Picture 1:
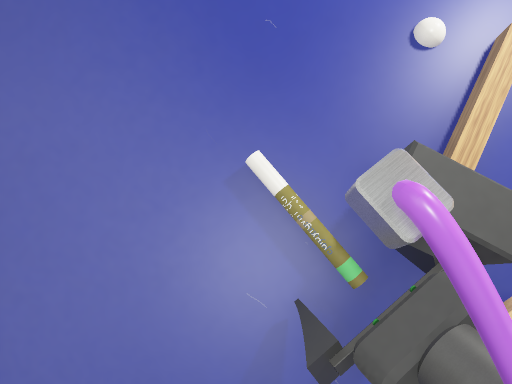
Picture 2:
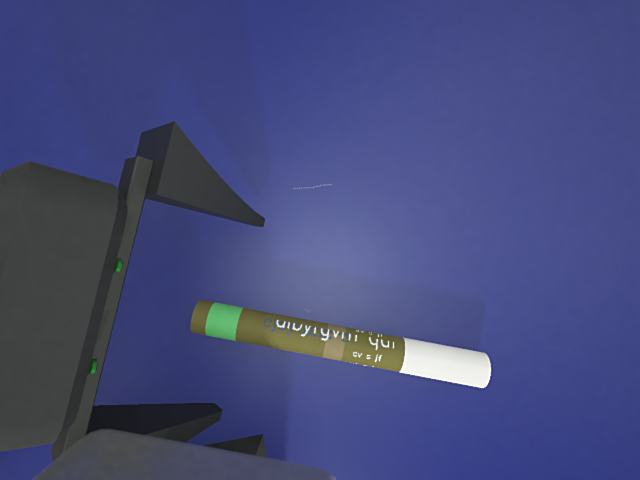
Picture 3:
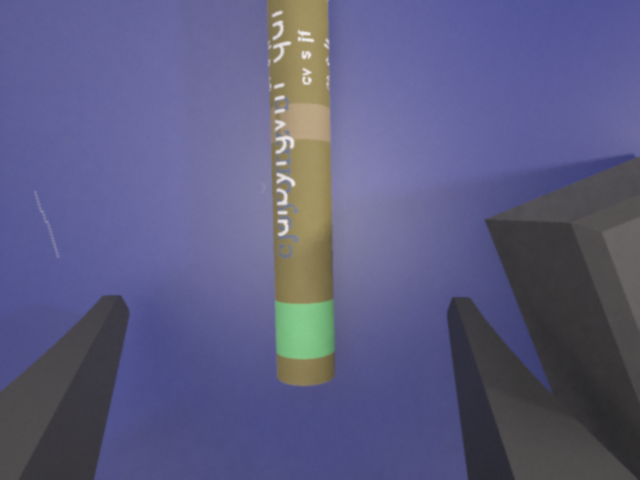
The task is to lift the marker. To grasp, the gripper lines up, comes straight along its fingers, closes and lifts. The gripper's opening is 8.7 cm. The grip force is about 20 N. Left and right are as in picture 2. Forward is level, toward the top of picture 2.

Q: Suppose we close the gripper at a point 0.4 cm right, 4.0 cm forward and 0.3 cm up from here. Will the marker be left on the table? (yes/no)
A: yes
